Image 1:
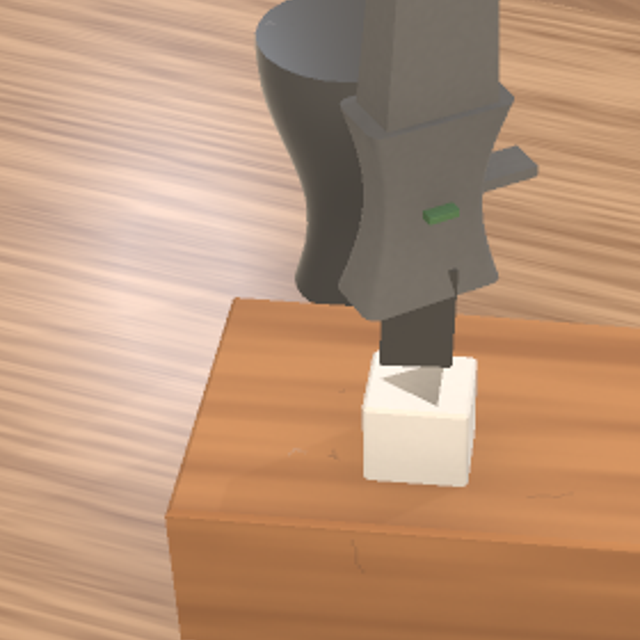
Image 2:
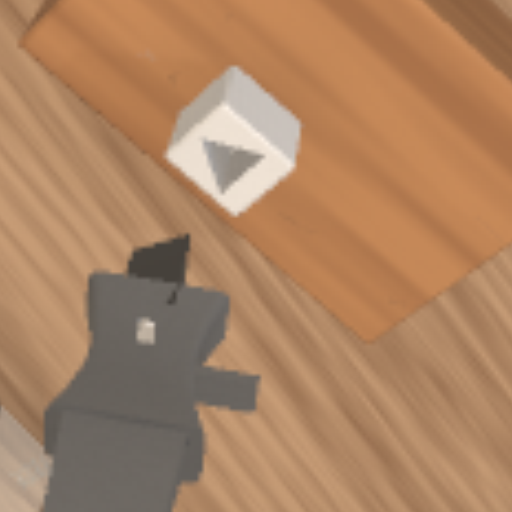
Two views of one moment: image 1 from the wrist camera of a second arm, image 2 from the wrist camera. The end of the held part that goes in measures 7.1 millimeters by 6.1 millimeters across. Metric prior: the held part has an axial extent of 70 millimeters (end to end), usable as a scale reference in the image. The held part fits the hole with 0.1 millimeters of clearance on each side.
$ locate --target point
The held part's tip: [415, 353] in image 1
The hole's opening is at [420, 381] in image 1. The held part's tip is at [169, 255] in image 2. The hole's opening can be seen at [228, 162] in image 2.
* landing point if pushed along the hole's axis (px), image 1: [415, 432]
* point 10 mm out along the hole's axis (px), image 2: [217, 209]

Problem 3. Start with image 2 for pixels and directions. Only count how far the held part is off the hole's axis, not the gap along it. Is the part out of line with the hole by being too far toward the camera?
No

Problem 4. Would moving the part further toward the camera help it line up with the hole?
Yes
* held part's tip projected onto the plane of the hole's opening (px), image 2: [184, 205]
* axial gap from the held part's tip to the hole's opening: 10.4 mm

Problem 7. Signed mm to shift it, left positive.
-3.6 mm

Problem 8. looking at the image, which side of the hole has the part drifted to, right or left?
left
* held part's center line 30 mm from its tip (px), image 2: [121, 450]

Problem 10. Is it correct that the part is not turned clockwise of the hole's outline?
Yes

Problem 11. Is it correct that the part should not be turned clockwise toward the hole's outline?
No

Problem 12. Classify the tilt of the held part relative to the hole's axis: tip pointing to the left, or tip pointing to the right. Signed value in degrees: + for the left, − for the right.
1.5

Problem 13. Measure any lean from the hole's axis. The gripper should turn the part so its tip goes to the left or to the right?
So the tip goes to the right.
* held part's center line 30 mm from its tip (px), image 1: [428, 92]
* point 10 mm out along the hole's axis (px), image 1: [421, 307]
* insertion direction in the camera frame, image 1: [-0.06, 0.75, 0.66]

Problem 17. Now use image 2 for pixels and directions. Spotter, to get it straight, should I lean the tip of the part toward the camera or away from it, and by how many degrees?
Away from the camera, 1.8°

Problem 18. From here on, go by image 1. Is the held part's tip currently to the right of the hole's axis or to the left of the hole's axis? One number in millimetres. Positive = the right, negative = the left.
-0.5

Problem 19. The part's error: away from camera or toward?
Toward the camera.

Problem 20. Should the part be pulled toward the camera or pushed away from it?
pushed
